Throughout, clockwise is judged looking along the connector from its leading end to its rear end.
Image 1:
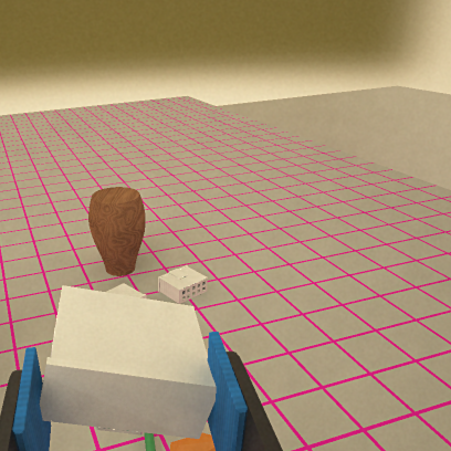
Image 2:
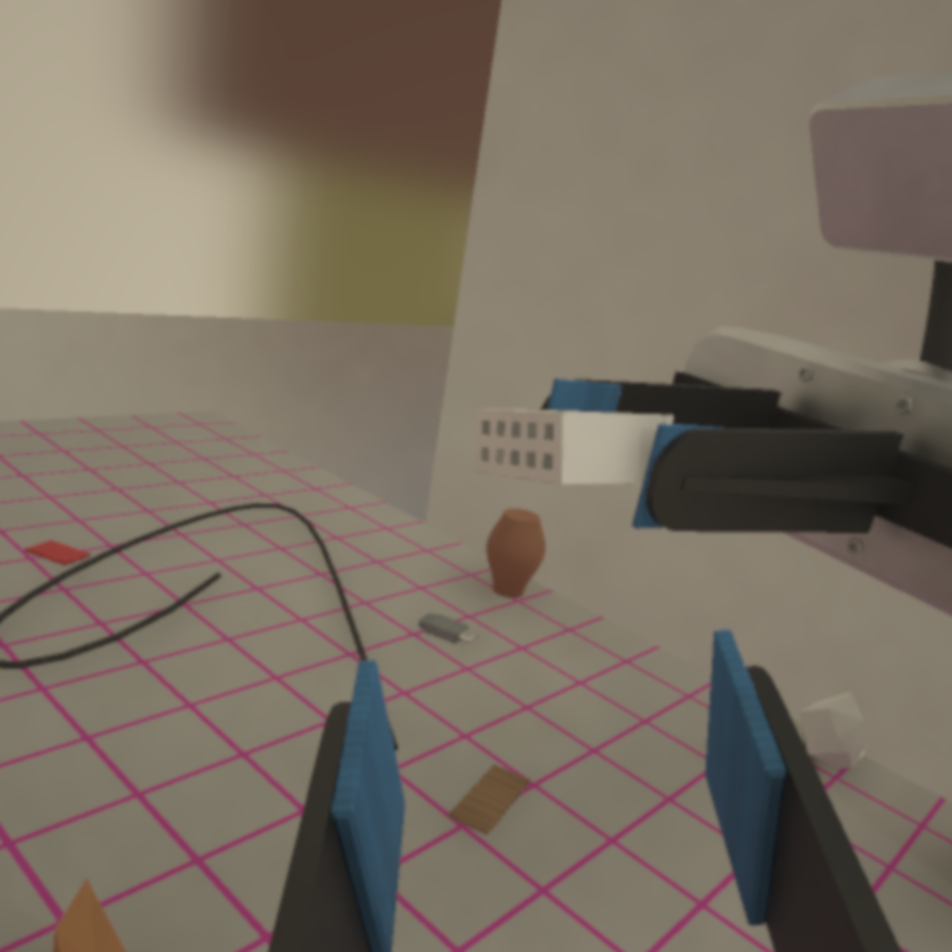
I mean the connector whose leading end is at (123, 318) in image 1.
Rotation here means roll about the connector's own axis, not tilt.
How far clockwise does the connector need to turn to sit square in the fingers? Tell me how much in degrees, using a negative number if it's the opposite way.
15
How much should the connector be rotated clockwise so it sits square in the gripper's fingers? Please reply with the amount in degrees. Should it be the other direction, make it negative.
15
